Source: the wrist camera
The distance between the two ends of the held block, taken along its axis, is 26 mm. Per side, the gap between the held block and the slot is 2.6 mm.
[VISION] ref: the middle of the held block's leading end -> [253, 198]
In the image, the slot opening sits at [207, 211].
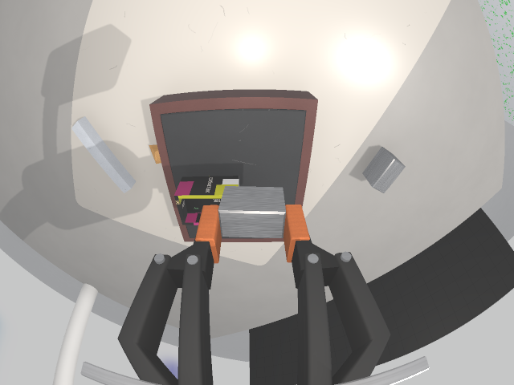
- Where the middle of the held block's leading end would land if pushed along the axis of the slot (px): [253, 187]
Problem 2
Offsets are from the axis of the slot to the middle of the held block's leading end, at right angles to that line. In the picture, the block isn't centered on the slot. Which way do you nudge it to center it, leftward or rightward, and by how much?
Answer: Leftward, 30 mm
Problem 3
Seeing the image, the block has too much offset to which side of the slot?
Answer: The right
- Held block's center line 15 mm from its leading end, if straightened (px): [254, 215]
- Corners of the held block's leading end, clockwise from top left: [227, 186], [280, 187], [279, 209], [228, 208]
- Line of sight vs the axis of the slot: 43.1°
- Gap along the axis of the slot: 12 mm
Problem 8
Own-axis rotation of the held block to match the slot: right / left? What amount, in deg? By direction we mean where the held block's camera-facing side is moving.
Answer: 0.0°
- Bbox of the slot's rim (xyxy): [178, 198, 235, 222]
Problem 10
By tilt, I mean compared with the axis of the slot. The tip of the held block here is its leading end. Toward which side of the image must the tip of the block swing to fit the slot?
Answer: Left
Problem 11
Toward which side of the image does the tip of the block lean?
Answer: Right
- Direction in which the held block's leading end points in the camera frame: [0.03, -0.55, 0.83]
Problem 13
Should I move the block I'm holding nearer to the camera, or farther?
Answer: I should move it farther.
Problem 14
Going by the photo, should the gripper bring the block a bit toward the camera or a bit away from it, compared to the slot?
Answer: A bit away from the camera, 26 mm.
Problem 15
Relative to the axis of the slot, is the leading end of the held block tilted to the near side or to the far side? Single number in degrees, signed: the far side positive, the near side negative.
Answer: 4.4
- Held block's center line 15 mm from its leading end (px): [252, 213]
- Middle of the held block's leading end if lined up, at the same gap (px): [205, 222]
